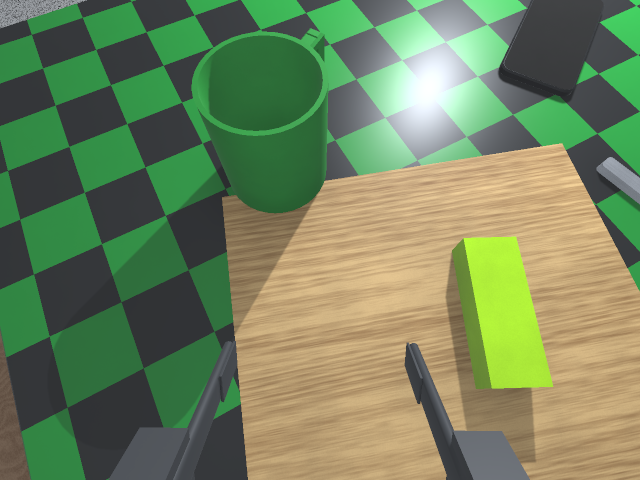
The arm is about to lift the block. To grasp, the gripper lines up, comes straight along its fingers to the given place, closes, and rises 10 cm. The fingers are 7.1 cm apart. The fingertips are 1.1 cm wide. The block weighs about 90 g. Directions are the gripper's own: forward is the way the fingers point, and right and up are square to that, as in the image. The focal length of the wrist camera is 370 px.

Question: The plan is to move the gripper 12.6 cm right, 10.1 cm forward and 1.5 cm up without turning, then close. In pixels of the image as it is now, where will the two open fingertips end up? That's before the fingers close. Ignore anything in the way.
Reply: (456, 245) and (563, 245)

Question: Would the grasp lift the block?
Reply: No.

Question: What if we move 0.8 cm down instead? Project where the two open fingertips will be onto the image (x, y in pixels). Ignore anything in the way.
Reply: (238, 369) and (403, 370)

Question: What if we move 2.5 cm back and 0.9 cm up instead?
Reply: (219, 372) and (422, 374)
